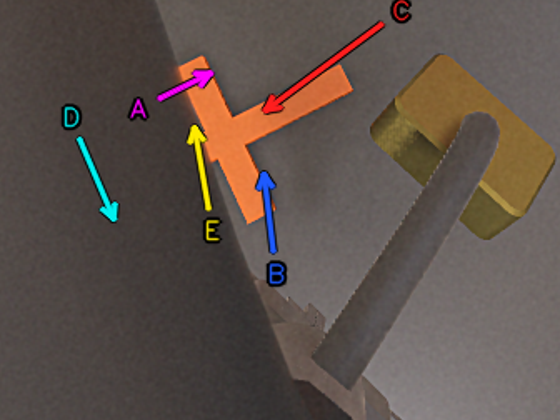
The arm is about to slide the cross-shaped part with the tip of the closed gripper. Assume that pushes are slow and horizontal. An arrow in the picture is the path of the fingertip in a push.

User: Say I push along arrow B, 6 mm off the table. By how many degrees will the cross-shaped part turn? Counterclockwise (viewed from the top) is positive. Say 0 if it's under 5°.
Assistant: 15
